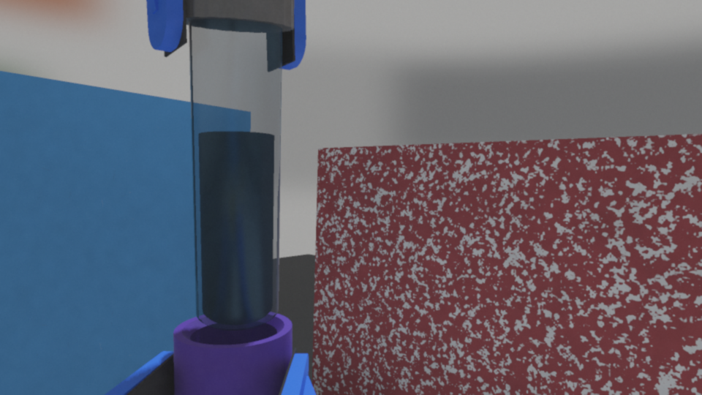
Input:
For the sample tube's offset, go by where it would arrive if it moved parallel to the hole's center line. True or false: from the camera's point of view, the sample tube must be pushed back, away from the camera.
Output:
False

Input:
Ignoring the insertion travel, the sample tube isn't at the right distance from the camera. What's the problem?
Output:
It's too far from the camera.

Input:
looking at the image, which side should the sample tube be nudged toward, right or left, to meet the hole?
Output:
left

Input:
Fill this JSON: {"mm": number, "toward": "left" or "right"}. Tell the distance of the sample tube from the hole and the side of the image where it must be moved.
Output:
{"mm": 1.0, "toward": "left"}

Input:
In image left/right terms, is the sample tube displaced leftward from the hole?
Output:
No

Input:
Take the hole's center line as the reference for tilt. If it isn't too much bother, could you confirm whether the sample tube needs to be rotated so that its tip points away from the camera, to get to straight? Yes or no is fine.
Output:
No
